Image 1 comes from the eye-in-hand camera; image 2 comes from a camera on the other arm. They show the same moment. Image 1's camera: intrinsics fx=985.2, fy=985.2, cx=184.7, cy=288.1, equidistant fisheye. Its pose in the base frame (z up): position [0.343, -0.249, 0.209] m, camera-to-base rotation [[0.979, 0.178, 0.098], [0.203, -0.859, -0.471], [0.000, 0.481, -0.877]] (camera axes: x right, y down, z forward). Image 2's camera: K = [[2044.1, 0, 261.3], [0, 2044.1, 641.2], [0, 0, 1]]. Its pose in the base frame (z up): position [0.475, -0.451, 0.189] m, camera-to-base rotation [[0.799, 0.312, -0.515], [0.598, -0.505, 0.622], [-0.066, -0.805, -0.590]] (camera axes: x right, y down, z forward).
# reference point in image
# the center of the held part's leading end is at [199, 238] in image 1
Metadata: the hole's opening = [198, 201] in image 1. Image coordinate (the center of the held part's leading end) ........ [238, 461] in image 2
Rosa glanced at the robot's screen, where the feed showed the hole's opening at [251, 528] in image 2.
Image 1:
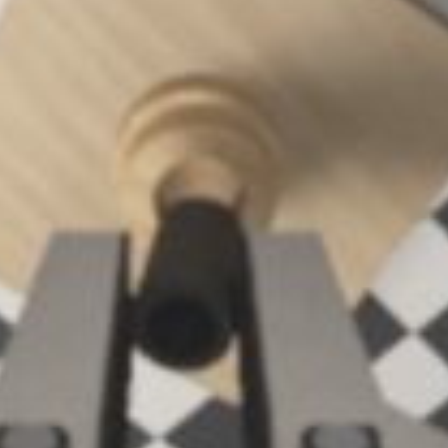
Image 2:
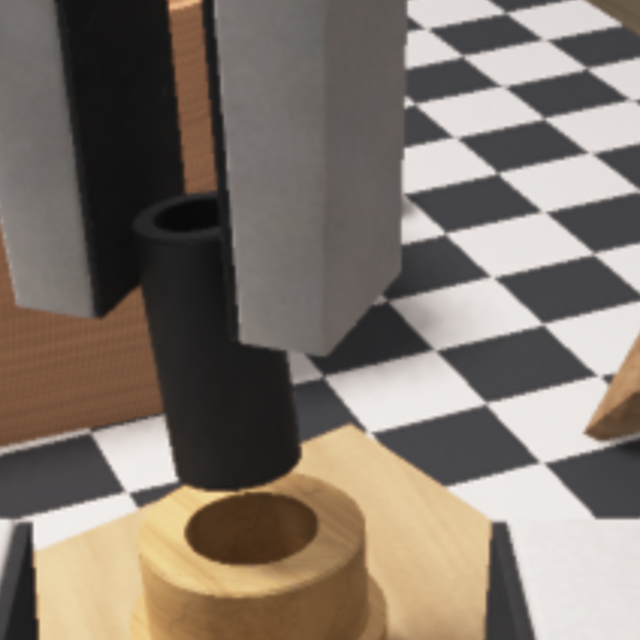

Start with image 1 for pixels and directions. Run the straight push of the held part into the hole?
No. Tilt the held part's rear end 5° right and 2° to the far side, pivoting on its leading end. Shift the held part 1.8 mm to the near side. Then guide it straight in.
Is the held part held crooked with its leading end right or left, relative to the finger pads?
Right
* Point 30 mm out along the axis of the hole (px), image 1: [201, 295]
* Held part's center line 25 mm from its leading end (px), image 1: [183, 320]
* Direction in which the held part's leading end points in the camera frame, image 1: [0.10, -0.45, 0.89]
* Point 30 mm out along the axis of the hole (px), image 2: [230, 274]
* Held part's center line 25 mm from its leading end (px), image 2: [201, 235]
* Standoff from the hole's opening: 9.5 mm
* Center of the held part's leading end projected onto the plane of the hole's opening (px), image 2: [244, 537]
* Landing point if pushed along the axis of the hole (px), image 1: [199, 212]
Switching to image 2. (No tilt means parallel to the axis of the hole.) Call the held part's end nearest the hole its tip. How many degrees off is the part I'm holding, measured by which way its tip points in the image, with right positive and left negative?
4°
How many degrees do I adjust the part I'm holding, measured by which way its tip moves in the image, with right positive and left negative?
-4°
